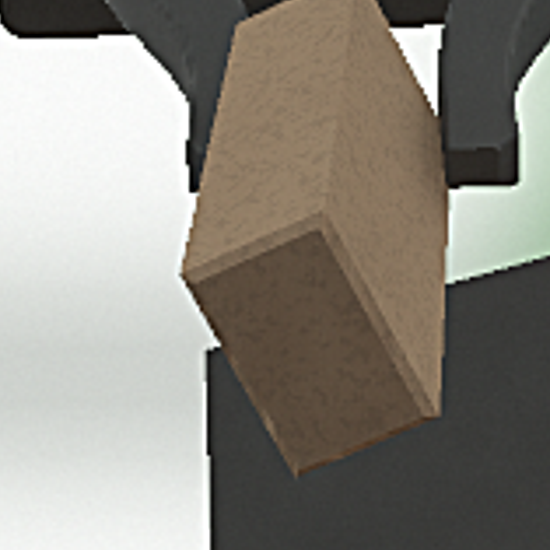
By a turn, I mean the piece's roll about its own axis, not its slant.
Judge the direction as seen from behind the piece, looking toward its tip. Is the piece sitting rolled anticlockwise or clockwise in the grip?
clockwise
